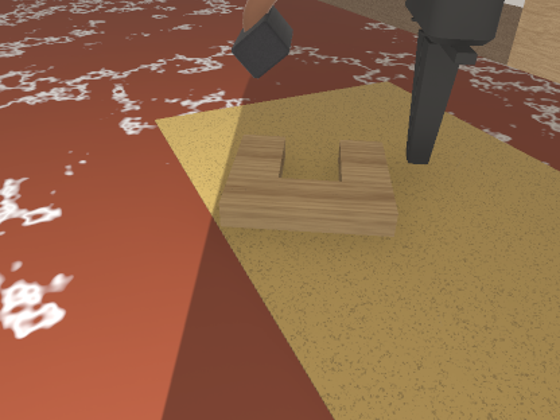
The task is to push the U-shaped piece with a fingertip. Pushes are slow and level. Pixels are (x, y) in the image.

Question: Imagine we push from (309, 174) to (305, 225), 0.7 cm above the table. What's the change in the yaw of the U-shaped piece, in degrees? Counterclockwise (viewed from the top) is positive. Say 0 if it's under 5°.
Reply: 0
